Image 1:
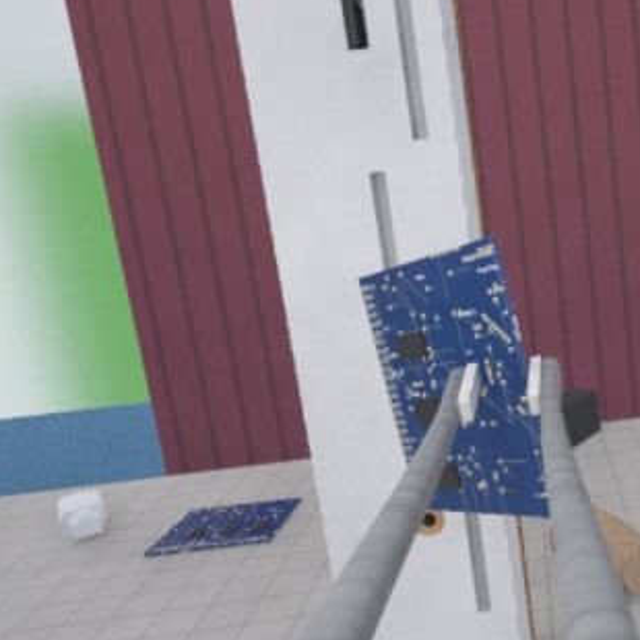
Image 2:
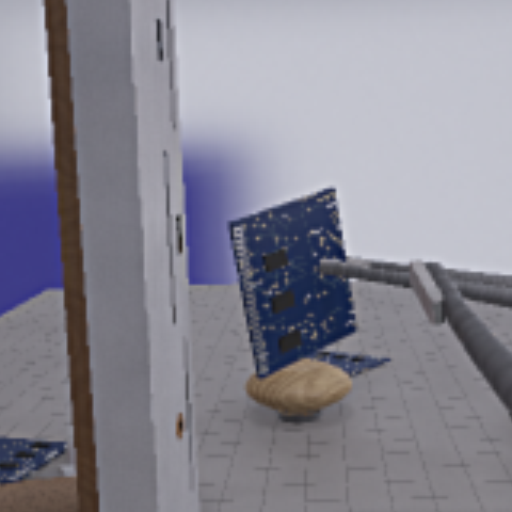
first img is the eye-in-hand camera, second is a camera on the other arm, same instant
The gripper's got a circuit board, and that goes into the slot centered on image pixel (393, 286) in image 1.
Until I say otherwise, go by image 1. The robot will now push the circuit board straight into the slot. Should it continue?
Not yet. Swing the circuit board's back end 46 degrees left and 14 degrees toward the bottom of the picture, pivoting on its leading end. Turn it 5 degrees clockwise, as seen from its back end. Shift the circuit board 4.2 mm left and 20.9 mm toward the top of the picture. Then slide it straight in.
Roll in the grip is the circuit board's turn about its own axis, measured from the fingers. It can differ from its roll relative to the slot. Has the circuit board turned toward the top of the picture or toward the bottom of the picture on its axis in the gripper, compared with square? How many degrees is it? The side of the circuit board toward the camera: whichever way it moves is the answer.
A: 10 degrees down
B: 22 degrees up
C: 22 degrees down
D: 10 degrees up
A
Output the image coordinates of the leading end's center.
(391, 394)
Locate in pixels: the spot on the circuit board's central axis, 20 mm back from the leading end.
(444, 388)
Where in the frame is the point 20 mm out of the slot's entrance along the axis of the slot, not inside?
(369, 298)
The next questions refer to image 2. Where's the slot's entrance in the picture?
(170, 238)
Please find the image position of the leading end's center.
(244, 302)
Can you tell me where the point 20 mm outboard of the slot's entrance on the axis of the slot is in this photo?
(232, 237)
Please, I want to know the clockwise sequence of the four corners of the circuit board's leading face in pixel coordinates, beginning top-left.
(227, 224), (230, 224), (259, 378), (256, 377)
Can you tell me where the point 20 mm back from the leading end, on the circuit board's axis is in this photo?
(290, 283)
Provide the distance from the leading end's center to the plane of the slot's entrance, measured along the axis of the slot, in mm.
22.4
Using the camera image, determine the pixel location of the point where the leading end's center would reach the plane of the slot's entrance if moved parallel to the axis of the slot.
(175, 303)
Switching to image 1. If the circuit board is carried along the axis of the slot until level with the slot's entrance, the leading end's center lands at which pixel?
(415, 369)
